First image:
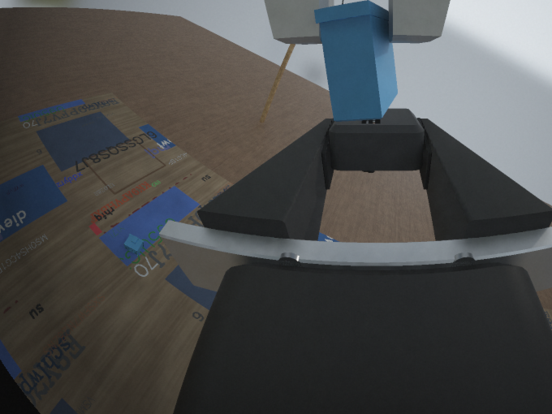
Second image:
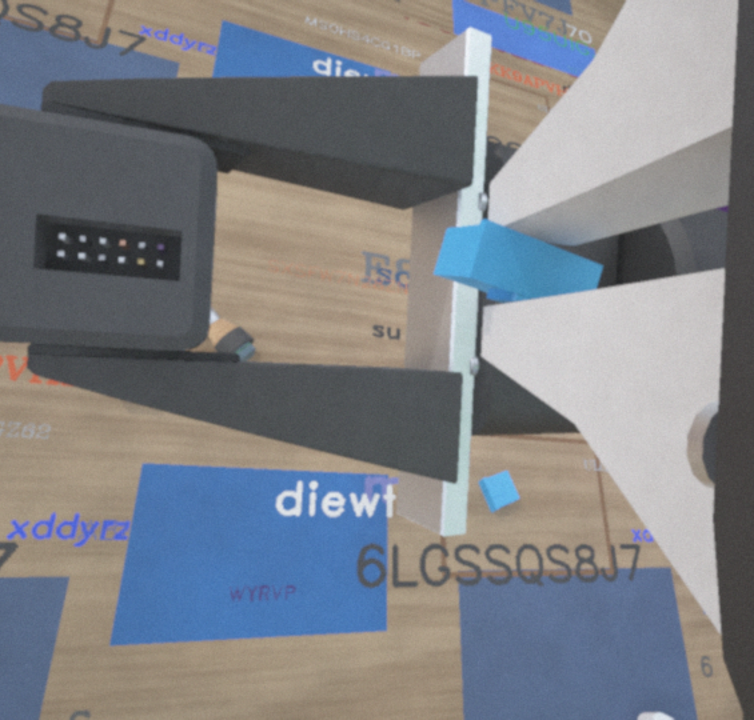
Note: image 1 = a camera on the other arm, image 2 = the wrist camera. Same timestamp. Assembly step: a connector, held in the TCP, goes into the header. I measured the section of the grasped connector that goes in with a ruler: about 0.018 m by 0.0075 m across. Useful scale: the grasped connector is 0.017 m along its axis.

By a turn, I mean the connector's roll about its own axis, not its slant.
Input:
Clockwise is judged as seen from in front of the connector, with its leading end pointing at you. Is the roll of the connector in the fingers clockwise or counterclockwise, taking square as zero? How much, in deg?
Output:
counterclockwise, 12°
